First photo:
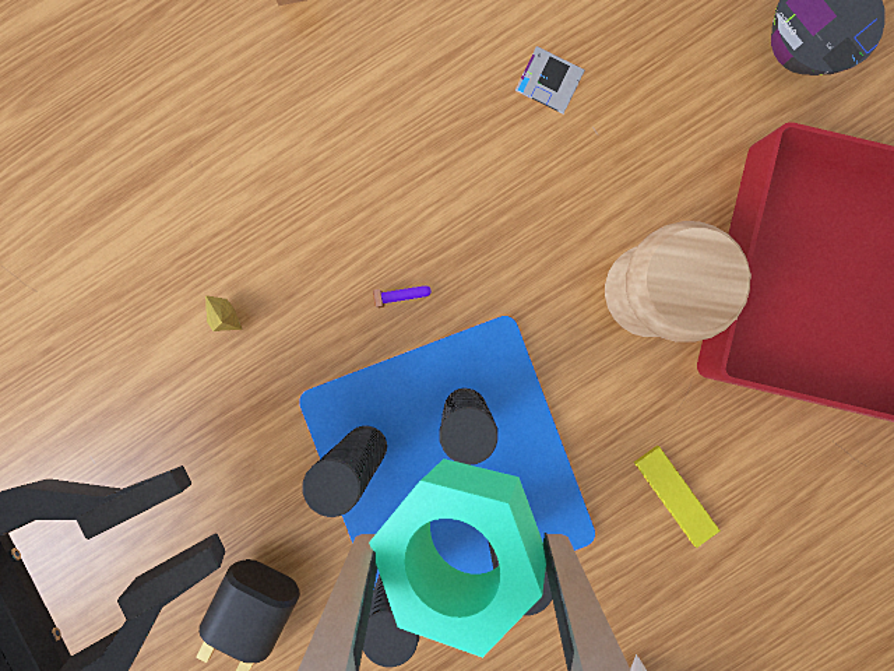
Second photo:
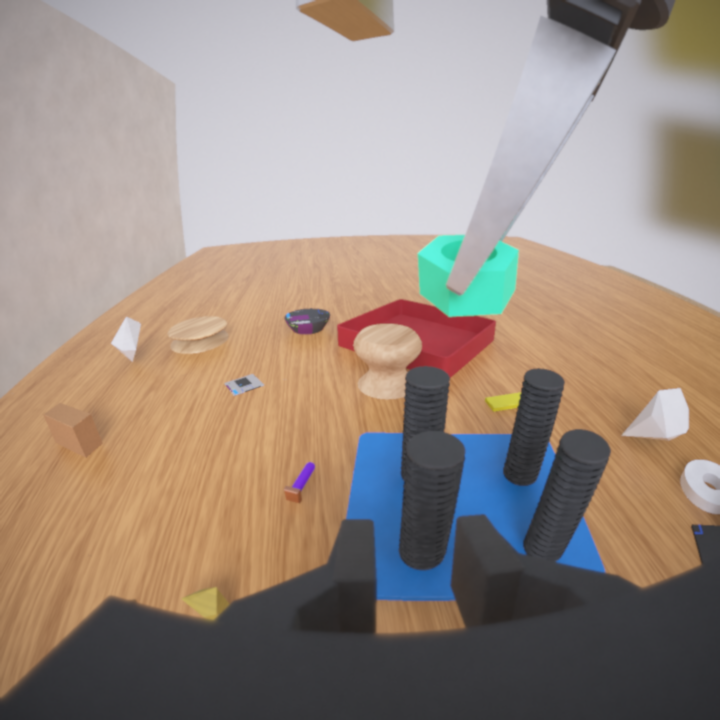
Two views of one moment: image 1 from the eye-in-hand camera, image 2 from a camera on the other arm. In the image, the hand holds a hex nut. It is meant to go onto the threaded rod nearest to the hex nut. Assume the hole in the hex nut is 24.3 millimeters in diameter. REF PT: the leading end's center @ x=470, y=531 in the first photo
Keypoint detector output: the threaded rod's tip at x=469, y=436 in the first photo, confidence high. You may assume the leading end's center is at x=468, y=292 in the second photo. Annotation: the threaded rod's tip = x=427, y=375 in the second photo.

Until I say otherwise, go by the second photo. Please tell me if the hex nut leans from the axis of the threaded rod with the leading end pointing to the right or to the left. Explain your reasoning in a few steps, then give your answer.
Leading end at x=468, y=292
10 mm back along its center line: x=468, y=272
If it were straight, that would be at x=469, y=270
The difference has a component of 1.1 px to the left
At about 2.24 px/mm, that's 1.1 / 2.24 = 0.5 mm
Its tail end leans asin(0.5 / 10) = 3° that way, so its leading end points to the right
So: right
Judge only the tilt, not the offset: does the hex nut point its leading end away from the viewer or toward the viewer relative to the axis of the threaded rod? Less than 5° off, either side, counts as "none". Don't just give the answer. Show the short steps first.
If it were straight, the hex nut would be seen about 75° from end-on
It's seen about 60° from end-on
Its tail end leans 75 - 60 = 15° toward the viewer, so its leading end points away from the viewer
So: away
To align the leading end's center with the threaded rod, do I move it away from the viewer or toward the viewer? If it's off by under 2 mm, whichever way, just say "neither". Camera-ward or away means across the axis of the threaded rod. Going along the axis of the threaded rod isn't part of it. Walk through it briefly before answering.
The second photo: leading end at x=468, y=292, threaded rod at x=427, y=375
The first photo: leading end at x=470, y=531, threaded rod at x=469, y=436
Let g be the gap along the axis, d the offset away from the second photo's camera, and s the offset to the right in the second photo
s ≈ 16.5 mm
In the second photo it looks 38.7 mm out along the axis: 0.88 g + 0.47 d - 0.02 s = 38.7
In the first photo it looks -3.6 mm across the axis (right is positive): 1.0 d + 0.08 s = -3.6
Solving: g = 47.0 mm, d = -4.9 mm
So: away
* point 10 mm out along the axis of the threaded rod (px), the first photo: x=469, y=442
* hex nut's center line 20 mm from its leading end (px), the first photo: x=451, y=567
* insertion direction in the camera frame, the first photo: [0.00, -0.01, 1.00]
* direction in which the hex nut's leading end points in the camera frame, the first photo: [0.26, -0.02, 0.97]
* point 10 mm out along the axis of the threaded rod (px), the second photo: x=428, y=358
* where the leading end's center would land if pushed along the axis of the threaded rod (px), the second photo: x=459, y=383
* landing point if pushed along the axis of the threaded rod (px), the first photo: x=466, y=480
